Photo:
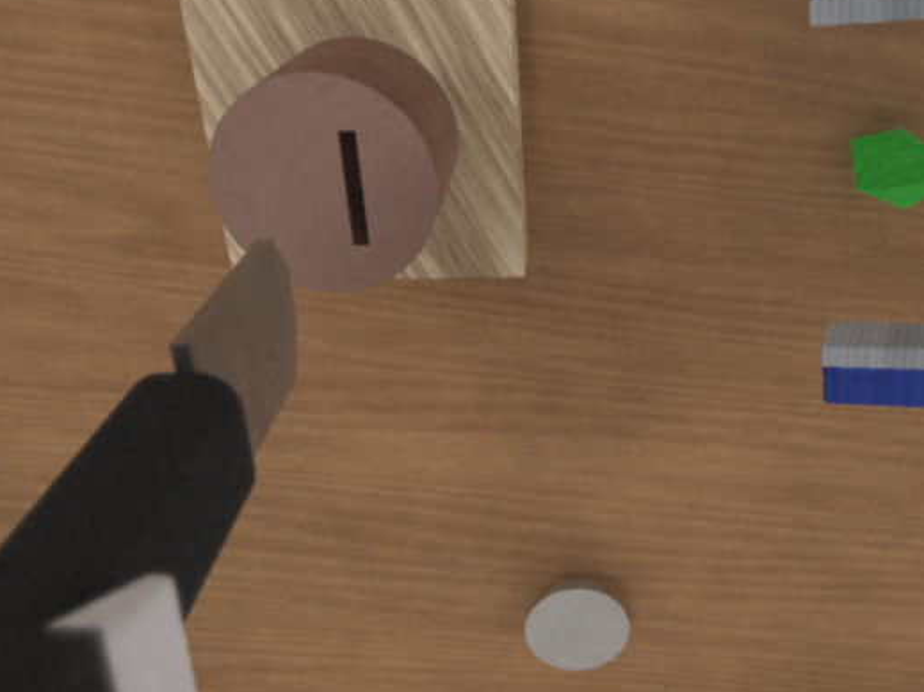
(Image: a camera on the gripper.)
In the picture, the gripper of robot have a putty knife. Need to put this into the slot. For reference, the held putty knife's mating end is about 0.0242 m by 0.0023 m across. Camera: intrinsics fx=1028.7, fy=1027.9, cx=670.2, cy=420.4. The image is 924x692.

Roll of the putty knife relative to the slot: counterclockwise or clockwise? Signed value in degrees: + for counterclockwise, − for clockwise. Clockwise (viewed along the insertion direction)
0
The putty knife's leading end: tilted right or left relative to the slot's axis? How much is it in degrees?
0°
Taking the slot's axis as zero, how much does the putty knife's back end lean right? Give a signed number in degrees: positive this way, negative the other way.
0
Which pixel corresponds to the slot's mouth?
(354, 190)
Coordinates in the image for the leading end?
(289, 293)
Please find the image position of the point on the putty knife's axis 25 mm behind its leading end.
(248, 356)
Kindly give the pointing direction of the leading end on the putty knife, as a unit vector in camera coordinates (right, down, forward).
[-0.09, -0.48, 0.88]
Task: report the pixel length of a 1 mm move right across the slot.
4.6
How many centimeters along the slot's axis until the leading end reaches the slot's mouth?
6.2 cm
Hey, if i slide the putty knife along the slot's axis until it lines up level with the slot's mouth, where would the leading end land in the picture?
(355, 189)
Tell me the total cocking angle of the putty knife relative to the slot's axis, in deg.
0
